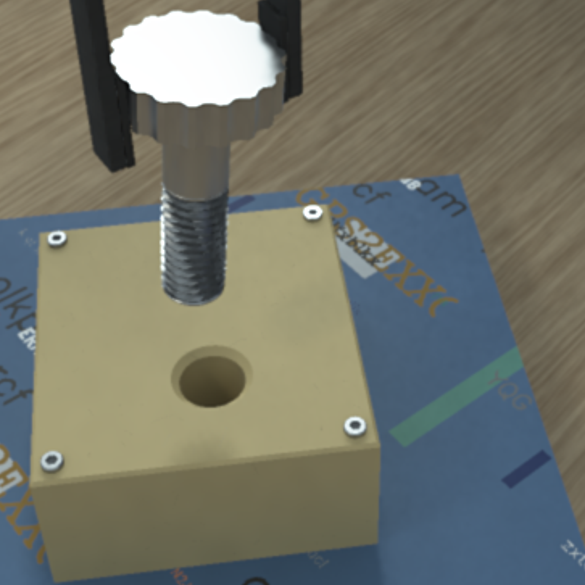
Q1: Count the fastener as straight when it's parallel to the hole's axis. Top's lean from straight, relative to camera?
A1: 3° away from the camera.

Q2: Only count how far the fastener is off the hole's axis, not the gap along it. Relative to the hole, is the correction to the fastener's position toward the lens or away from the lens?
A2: Toward the lens

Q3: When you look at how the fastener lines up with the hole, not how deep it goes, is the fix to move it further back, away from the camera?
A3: No

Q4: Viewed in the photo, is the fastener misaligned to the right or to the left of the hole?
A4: Left

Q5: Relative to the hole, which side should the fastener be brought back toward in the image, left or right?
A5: Right

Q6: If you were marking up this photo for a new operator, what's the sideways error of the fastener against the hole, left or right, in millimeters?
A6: Left, 2 mm

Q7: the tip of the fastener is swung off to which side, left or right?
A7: left

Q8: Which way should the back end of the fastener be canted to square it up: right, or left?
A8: It should be canted left.
